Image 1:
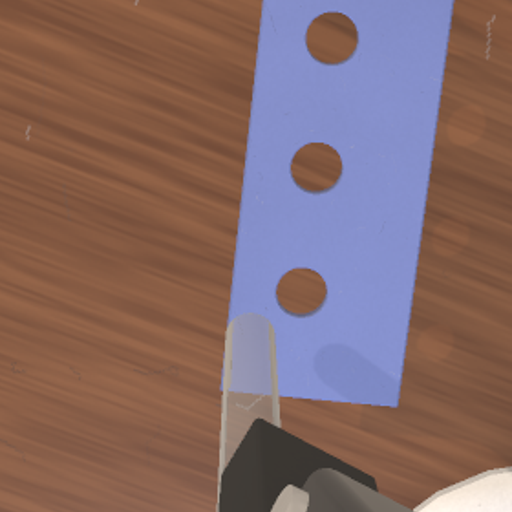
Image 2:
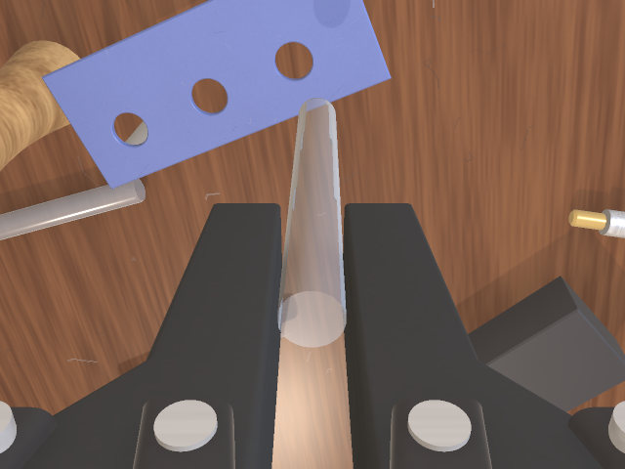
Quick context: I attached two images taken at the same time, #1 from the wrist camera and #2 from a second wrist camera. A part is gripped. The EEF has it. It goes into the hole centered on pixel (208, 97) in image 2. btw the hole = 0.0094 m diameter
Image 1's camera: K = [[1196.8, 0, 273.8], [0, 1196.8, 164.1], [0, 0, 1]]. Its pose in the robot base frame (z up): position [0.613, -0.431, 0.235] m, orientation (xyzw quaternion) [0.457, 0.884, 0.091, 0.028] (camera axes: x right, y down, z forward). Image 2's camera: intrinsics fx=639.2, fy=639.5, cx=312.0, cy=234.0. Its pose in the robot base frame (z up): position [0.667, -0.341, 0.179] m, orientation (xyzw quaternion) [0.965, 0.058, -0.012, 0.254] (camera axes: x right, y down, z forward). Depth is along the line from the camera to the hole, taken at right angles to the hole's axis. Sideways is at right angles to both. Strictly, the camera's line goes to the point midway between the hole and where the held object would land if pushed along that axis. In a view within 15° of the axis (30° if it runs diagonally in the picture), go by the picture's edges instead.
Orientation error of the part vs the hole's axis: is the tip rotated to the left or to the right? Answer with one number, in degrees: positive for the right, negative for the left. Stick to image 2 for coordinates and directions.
-2
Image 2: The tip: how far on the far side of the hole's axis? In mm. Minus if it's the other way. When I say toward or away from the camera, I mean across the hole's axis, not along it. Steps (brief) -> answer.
Tip at (317, 114), hole at (208, 97)
Gap along the axis ≈ 17.2 mm
Pushed straight in, it lands at (320, 92)
Its miss has a component of 48.6 px nearer to the camera
Scale that way ≈ 3.8 px/mm
Offset = 48.6 / 3.8 = 12.8 mm
=> -12.8
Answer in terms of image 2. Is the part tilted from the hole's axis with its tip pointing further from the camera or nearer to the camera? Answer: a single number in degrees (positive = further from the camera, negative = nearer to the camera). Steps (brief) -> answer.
If it were straight, the part would be seen about 19° from end-on
It's seen about 18° from end-on
Its tail end leans 19 - 18 = 1° nearer to the camera, so its tip points further from the camera
=> 1
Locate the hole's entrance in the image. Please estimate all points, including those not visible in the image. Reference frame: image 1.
(316, 167)
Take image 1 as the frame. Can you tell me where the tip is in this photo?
(250, 334)
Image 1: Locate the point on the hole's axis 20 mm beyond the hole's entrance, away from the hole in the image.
(325, 190)
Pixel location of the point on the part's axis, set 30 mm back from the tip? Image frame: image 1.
(250, 407)
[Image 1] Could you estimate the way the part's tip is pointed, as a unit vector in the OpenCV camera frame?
[-0.02, -0.22, 0.97]
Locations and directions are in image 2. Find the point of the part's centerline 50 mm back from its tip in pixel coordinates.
(314, 214)
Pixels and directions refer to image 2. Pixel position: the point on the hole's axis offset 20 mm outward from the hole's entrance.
(191, 123)
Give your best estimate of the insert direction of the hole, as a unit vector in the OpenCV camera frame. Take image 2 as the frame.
[0.05, -0.49, 0.87]
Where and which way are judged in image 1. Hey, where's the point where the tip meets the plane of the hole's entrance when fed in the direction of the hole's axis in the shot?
(248, 304)
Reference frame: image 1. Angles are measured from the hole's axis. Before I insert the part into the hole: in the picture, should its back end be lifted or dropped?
Lifted
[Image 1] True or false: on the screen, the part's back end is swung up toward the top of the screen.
False
